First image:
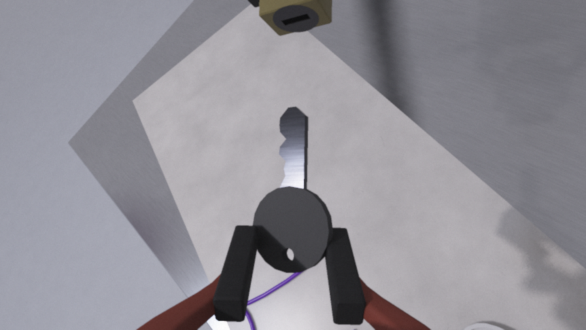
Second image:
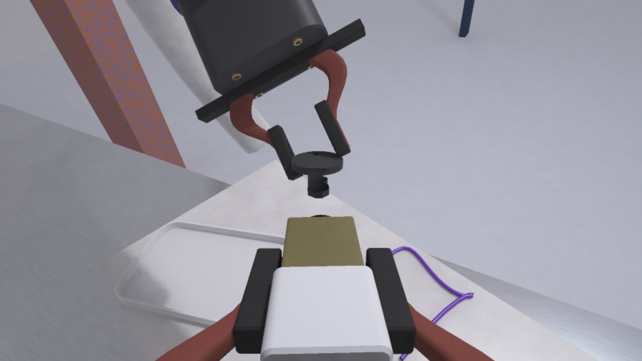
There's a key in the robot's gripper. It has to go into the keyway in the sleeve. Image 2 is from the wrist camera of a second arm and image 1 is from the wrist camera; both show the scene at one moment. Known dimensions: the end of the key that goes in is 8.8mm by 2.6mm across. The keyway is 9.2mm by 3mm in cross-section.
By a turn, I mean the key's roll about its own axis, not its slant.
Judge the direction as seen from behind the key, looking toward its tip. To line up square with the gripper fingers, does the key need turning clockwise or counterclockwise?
clockwise
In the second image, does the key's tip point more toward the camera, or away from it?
toward
